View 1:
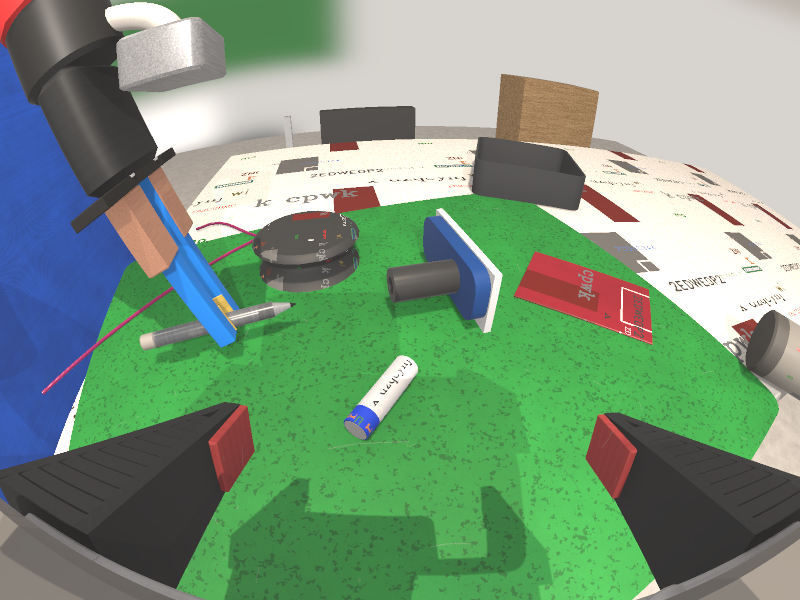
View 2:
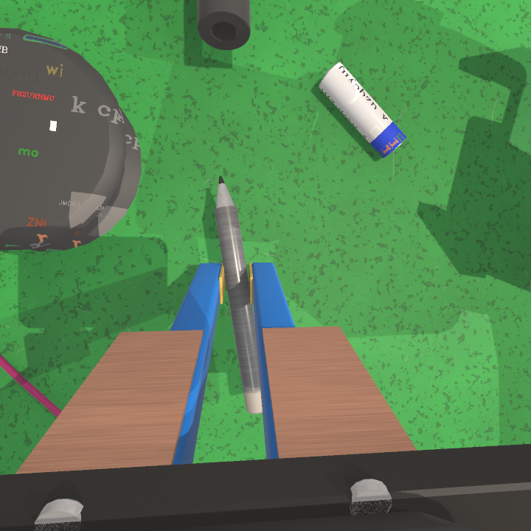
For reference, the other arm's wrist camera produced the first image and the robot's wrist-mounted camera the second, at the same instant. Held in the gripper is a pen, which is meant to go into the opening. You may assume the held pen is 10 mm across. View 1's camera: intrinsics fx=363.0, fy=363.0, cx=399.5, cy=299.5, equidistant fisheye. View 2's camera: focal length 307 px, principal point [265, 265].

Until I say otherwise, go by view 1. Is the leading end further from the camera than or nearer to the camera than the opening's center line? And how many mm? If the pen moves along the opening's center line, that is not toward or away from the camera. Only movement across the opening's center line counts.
further, 4 mm
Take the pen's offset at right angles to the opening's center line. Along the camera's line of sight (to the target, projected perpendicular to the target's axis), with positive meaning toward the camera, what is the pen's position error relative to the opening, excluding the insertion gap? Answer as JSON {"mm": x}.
{"mm": -4}
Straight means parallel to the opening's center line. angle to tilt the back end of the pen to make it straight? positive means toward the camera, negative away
-7.0°
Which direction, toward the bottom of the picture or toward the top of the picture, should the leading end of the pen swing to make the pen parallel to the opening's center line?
down
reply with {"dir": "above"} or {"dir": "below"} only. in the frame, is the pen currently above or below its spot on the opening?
{"dir": "below"}
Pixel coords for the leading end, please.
[295, 303]
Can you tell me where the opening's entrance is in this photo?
[390, 285]
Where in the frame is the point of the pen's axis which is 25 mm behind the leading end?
[257, 313]
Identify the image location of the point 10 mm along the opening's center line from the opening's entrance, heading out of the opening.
[375, 287]
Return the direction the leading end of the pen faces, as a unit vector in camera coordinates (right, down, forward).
[0.91, -0.24, 0.33]
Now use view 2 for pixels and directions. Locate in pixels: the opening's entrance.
[224, 32]
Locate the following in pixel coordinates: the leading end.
[220, 176]
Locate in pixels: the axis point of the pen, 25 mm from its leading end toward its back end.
[229, 232]
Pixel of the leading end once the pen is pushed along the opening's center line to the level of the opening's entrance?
[218, 39]
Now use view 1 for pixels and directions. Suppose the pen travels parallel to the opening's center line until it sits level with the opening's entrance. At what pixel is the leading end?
[389, 288]
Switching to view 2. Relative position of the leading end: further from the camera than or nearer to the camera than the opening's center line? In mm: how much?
further, 4 mm
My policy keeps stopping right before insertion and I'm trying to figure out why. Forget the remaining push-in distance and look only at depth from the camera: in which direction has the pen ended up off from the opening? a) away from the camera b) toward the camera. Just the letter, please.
a
